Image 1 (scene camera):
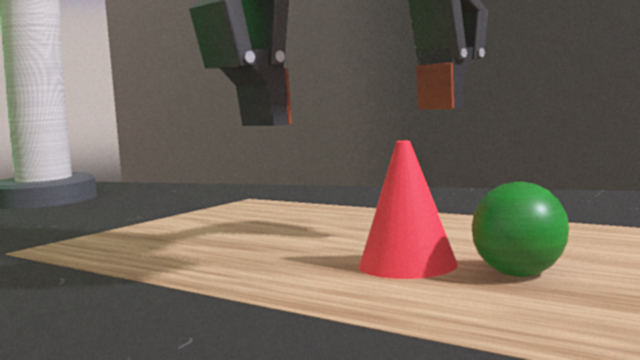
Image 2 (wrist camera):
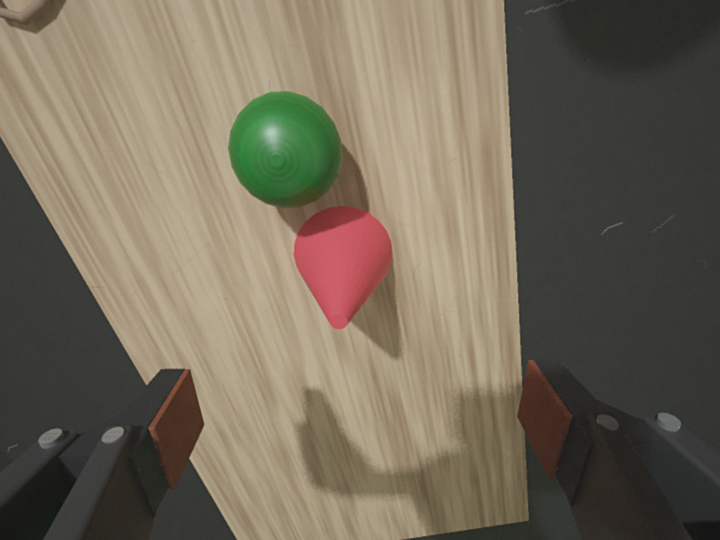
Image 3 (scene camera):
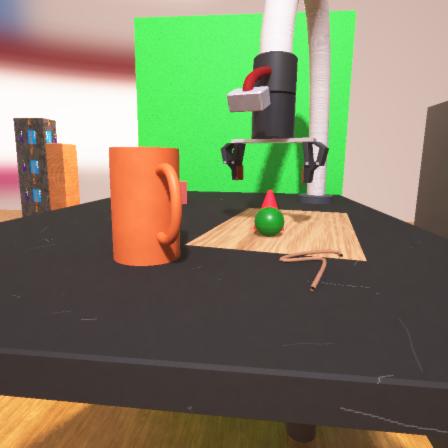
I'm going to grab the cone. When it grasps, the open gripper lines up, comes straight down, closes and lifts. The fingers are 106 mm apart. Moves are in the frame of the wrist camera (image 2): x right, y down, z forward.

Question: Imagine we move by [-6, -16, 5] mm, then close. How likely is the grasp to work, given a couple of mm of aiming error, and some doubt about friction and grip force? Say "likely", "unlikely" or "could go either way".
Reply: could go either way

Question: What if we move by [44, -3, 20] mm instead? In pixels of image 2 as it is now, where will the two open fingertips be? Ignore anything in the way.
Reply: [335, 370] and [614, 363]

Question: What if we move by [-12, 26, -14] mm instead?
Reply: [136, 504] and [501, 493]

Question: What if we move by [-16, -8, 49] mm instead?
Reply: [209, 342] and [441, 336]
